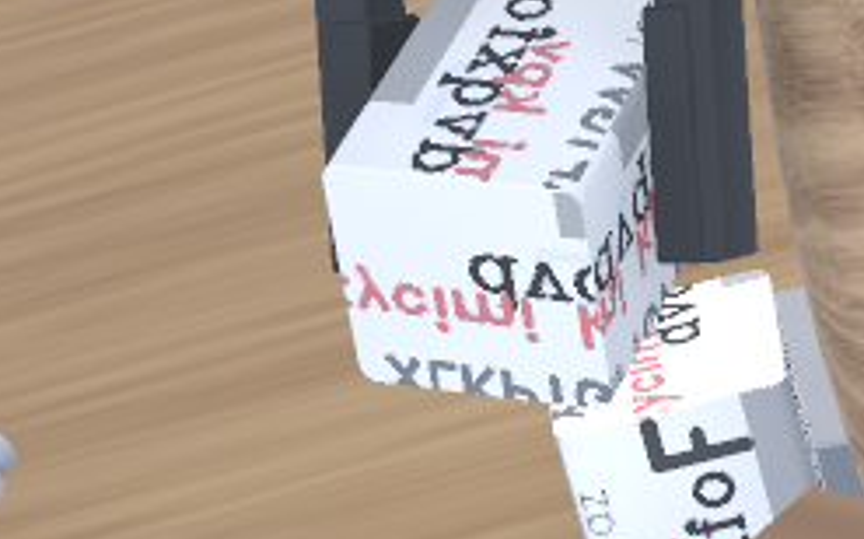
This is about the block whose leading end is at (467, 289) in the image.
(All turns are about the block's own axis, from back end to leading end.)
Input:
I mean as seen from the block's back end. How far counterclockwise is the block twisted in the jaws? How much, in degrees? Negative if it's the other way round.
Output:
9
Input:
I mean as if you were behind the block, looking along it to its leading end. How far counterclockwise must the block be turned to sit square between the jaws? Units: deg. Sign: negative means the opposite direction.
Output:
-9
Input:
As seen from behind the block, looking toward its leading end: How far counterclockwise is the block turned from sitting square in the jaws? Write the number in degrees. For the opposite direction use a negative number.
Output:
9
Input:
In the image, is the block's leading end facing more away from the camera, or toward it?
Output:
toward
